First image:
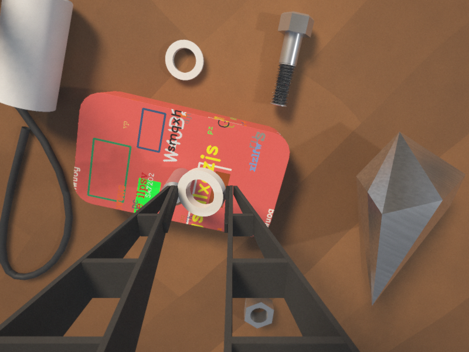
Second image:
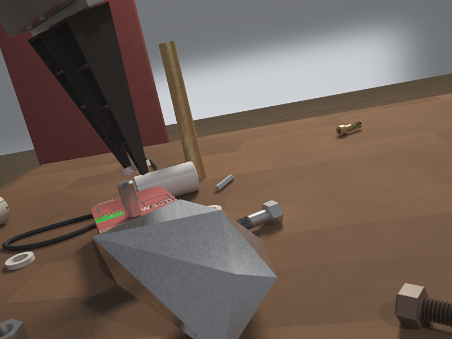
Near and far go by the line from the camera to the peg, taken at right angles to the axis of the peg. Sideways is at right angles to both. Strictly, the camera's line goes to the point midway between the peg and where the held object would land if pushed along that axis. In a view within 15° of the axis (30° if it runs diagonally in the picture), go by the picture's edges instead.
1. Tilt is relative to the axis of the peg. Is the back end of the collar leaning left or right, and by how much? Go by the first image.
Left, 15°
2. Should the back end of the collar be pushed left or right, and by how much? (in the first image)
Right, 15°
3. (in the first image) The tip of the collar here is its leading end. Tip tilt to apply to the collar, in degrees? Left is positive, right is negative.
+15°
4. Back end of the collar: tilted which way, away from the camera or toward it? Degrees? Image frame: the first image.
Away from the camera, 9°
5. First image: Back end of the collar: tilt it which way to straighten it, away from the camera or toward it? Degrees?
Toward the camera, 9°
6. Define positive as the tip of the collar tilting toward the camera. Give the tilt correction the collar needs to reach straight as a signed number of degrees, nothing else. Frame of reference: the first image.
-9
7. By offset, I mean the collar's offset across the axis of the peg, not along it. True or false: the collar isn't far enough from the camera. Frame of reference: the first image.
True
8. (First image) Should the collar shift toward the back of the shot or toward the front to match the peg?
Toward the back
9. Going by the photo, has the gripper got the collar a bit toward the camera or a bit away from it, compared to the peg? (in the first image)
A bit toward the camera, 10.8 mm.
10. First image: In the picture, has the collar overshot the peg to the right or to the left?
It has overshot to the right.
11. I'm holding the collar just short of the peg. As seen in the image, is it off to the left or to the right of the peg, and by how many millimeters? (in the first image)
To the right, 11.9 mm
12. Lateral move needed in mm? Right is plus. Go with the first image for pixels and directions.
-11.9 mm
